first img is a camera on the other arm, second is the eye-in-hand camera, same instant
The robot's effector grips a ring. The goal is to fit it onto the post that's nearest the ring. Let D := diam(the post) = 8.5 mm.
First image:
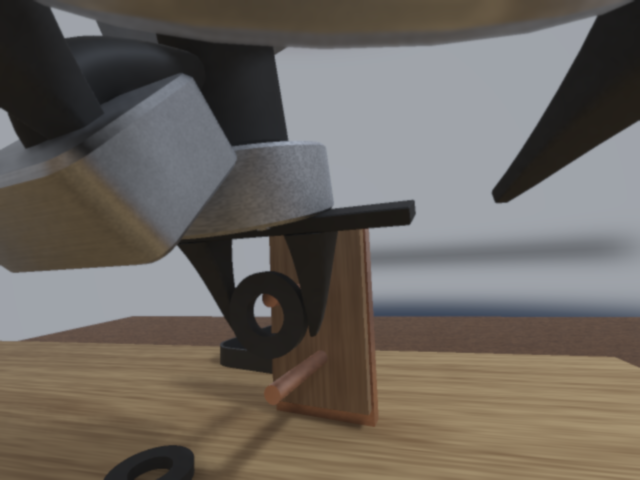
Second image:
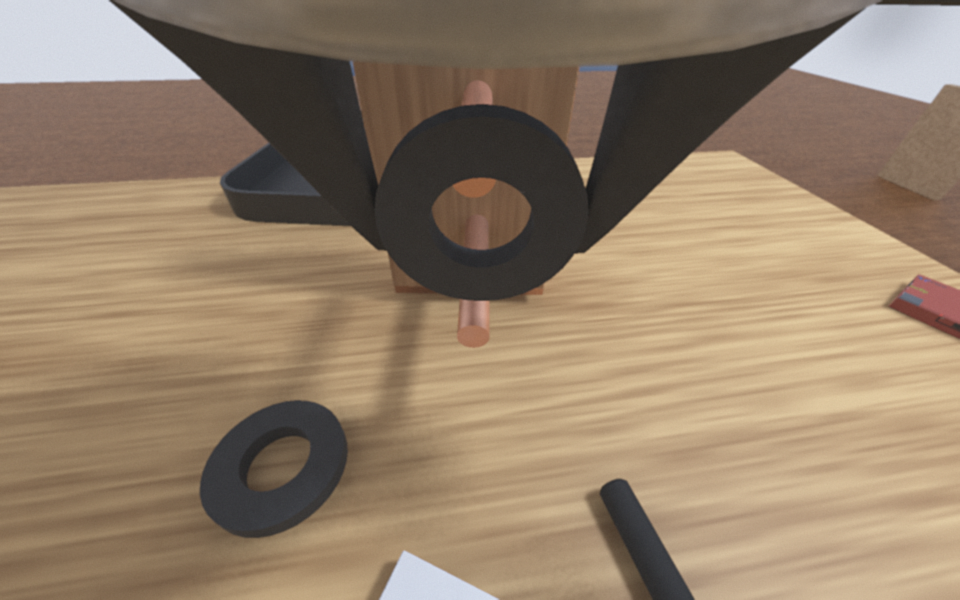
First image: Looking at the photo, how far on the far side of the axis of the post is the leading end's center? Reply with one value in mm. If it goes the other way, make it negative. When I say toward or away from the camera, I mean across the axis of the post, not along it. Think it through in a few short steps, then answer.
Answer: The first image: leading end at (271, 312), post at (269, 298)
The second image: leading end at (481, 209), post at (473, 175)
Let g be the gap along the axis, d the offset away from the first image's camera, and s the offset downward in the first image
s ≈ 6.3 mm
In the first image it looks 0.4 mm out along the axis: 0.54 g + 0.84 d - 0.03 s = 0.4
In the second image it looks 2.0 mm across the axis (right is positive): -0.96 d + 0.29 s = 2.0
Solving: g = 1.4 mm, d = -0.2 mm
Final answer: -0.2
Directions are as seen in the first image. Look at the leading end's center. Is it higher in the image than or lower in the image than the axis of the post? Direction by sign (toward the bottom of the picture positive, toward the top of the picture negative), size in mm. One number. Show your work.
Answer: Leading end at (271, 312), post at (269, 298)
Gap along the axis ≈ 1.3 mm
Pushed straight on, it lands at (273, 311)
Its miss has a component of 14.0 px toward the bottom of the picture
Scale that way ≈ 2.22 px/mm
Offset = 14.0 / 2.22 = 6.3 mm
Final answer: 6.3
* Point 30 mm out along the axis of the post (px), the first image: (225, 308)
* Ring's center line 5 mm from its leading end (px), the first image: (265, 314)
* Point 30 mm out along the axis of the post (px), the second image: (467, 277)
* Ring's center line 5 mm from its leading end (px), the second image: (481, 224)
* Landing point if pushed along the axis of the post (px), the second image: (481, 206)
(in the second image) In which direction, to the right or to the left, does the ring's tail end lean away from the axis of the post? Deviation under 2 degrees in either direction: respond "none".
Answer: none
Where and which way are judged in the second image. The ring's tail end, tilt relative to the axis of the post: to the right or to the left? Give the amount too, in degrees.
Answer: 1 degree right
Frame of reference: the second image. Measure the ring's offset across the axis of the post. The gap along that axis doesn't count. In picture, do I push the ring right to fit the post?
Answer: No
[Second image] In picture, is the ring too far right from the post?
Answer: Yes
